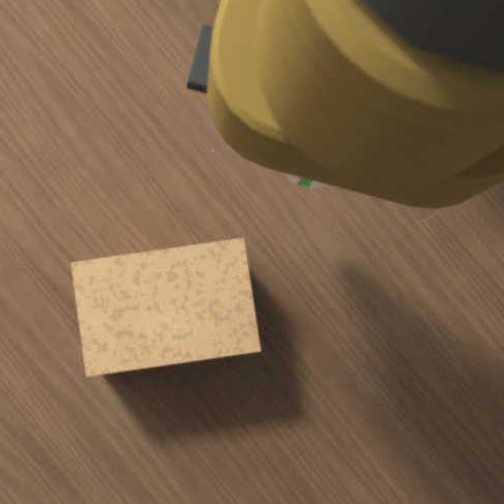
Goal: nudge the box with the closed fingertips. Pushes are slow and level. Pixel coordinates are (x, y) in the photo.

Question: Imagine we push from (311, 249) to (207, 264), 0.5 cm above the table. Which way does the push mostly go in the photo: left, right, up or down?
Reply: left

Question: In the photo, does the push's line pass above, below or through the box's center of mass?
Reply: Above it

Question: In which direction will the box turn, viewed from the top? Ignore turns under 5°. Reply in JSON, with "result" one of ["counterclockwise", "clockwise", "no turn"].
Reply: {"result": "counterclockwise"}
